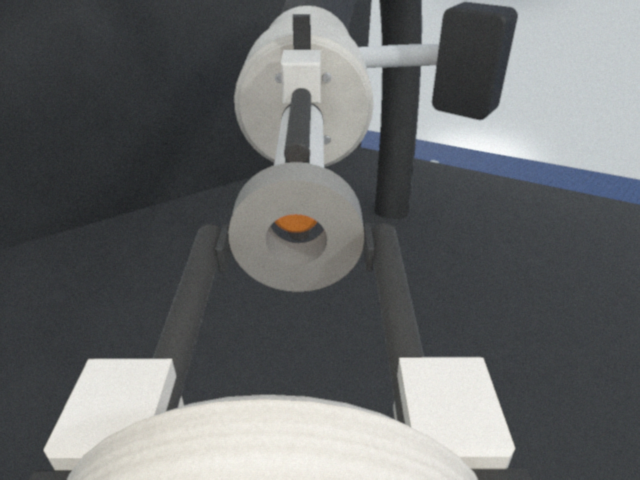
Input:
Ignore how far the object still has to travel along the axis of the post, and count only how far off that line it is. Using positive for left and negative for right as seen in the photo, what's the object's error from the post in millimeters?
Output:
-0.9 mm

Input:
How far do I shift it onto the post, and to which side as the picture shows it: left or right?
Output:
0.9 mm to the left
